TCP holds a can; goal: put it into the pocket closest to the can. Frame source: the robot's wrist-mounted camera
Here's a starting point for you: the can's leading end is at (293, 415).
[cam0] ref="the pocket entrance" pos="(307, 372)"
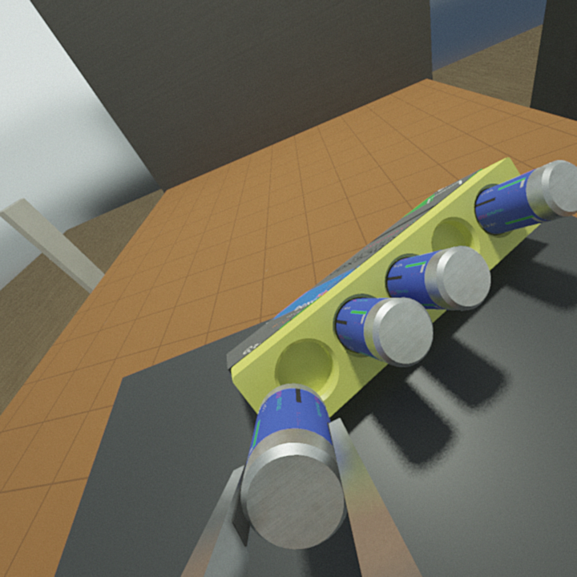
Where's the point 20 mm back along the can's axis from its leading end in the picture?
(293, 441)
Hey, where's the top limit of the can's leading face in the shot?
(293, 386)
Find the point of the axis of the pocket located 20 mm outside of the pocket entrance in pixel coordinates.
(319, 382)
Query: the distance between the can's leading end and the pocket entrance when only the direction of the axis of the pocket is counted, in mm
25.3 mm
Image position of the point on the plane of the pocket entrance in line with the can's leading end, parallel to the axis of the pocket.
(281, 397)
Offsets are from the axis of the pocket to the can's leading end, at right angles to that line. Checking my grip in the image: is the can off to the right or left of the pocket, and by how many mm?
Left, 14.6 mm
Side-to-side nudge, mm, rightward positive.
14.6 mm
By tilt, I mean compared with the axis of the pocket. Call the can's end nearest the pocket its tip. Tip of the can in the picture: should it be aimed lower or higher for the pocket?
lower
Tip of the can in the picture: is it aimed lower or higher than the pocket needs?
higher
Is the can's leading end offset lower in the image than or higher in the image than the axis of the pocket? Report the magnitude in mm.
Lower, 12.5 mm
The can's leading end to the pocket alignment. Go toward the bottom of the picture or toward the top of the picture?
Up
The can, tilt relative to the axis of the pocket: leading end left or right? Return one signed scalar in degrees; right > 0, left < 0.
13.2
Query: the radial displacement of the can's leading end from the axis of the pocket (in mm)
19.3 mm
